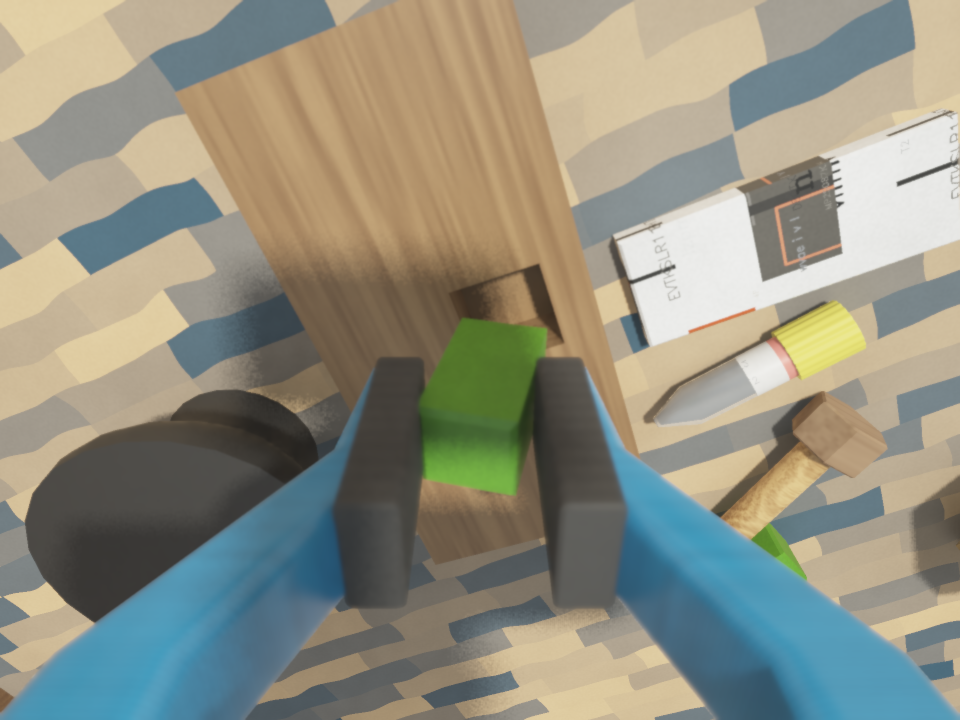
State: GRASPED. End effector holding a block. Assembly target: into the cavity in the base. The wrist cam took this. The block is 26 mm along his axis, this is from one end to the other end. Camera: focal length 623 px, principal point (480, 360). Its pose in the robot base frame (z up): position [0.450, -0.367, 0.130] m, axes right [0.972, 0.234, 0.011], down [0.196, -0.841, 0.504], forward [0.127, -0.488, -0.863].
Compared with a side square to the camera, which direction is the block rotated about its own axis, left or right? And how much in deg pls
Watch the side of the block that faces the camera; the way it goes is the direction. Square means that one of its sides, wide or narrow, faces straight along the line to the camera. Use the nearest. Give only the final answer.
16° left
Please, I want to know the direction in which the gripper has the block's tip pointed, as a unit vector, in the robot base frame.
[0.23, 0.15, -0.96]
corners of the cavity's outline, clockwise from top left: (448, 292), (539, 263), (564, 343), (479, 369)
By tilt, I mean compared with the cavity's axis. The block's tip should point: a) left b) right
a
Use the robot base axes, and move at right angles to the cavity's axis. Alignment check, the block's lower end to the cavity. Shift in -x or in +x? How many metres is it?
0.0011 m +x
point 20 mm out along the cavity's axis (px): (513, 371)
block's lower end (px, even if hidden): (504, 355)
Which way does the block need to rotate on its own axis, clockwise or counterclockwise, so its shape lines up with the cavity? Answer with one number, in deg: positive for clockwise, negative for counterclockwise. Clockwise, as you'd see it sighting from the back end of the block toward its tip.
-19
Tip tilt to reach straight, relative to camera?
4° away from the camera.
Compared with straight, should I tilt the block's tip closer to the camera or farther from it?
Farther from the camera.
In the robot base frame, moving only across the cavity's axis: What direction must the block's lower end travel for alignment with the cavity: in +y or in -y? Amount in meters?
0.0007 m +y
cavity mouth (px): (507, 318)
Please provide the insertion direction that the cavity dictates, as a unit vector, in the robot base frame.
[0.00, 0.00, -1.00]
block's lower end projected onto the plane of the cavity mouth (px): (501, 320)
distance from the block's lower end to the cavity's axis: 0.0013 m
